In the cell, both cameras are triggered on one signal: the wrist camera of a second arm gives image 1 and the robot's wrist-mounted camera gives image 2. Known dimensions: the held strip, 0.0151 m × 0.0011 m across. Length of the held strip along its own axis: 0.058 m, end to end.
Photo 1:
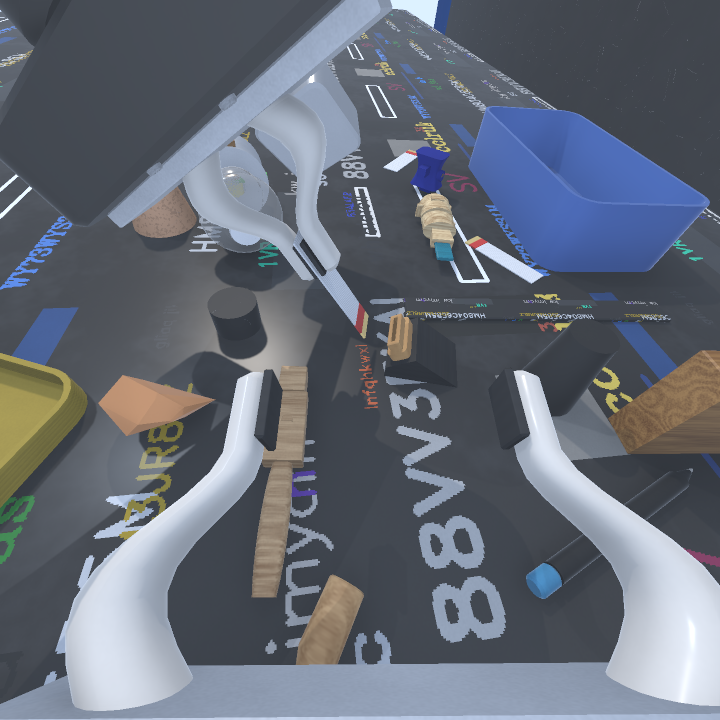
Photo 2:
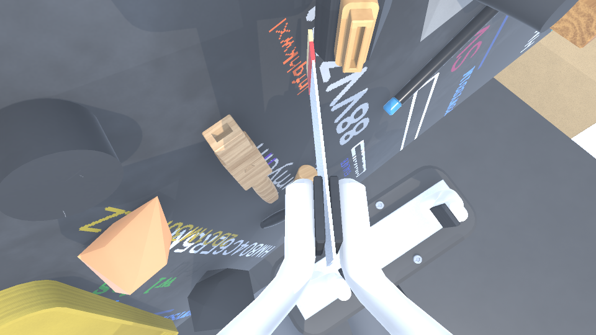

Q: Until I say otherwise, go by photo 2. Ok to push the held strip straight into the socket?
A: No. Tilt the held strip's tail end 4° closer to the camera, pivoting on its tip. Shift the held strip 1.38 cm right and 0.62 cm farther from the camera. Then guide it straight in.
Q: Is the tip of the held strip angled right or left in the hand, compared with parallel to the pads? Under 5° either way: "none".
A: none
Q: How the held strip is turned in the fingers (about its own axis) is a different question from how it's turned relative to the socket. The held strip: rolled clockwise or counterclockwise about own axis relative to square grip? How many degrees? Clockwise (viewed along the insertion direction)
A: 0°
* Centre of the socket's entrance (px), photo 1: x=394, y=328
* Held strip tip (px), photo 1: x=366, y=326
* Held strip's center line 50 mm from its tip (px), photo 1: x=310, y=249
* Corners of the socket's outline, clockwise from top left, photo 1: x=393, y=317, x=397, y=316, x=394, y=340, x=390, y=341
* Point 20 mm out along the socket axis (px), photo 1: x=375, y=299
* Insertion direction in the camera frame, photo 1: [0.48, 0.60, 0.63]
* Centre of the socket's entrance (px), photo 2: x=357, y=49
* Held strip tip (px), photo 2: x=309, y=49
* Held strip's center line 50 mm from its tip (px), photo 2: x=327, y=224
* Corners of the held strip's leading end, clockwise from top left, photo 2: x=307, y=29, x=312, y=29, x=309, y=67, x=306, y=67
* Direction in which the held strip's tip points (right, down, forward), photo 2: [-0.07, -0.93, 0.37]
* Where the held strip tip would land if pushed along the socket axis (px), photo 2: x=308, y=41
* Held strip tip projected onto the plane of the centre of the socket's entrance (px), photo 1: x=368, y=330
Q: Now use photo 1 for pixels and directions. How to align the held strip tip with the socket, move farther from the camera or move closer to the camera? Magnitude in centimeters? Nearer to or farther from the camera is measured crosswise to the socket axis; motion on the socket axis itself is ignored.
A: Closer, 1.02 cm
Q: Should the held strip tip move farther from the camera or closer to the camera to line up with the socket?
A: Closer
